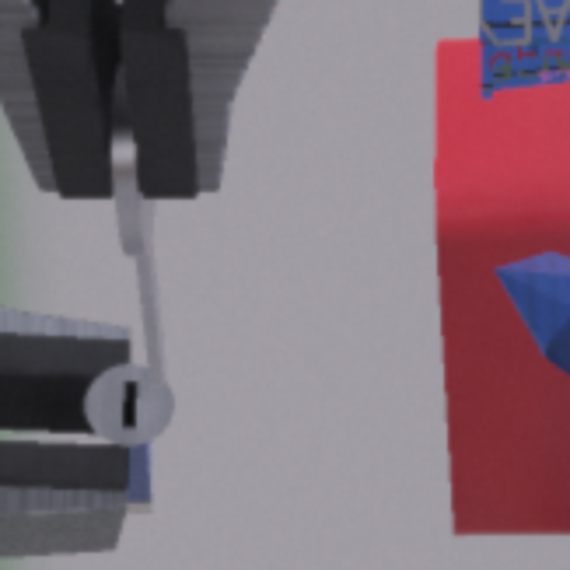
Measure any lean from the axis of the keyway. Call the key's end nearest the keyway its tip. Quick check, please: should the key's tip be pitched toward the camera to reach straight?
No
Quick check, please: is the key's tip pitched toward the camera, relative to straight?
Yes
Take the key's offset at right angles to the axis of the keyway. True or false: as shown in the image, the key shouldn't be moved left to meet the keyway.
False
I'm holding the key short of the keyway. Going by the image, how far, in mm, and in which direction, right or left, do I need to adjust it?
4.8 mm, left
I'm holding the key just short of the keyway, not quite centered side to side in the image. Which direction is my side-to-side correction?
Leftward.
